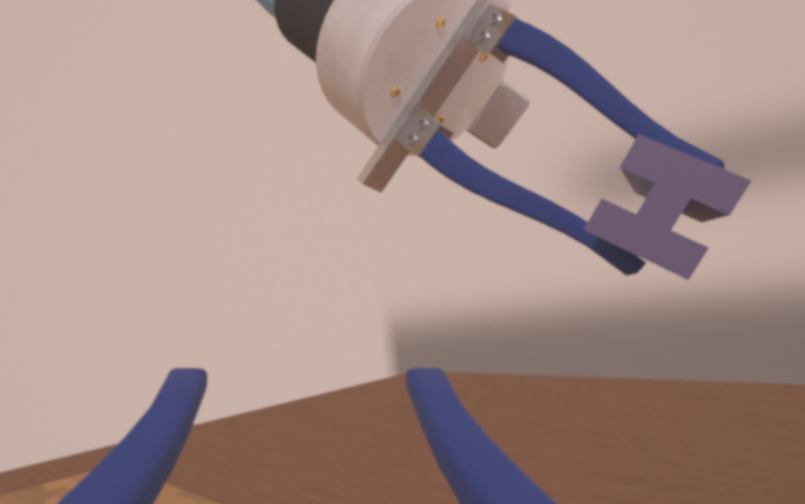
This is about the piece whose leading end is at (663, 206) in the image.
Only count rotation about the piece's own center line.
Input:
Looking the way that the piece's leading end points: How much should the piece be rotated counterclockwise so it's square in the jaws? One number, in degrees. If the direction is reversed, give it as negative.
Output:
9
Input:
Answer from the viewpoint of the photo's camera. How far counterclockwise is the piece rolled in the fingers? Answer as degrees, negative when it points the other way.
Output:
9
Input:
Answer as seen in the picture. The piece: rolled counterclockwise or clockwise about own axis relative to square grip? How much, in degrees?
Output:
Counterclockwise, 9°
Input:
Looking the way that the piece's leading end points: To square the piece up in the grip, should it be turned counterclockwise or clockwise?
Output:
Counterclockwise
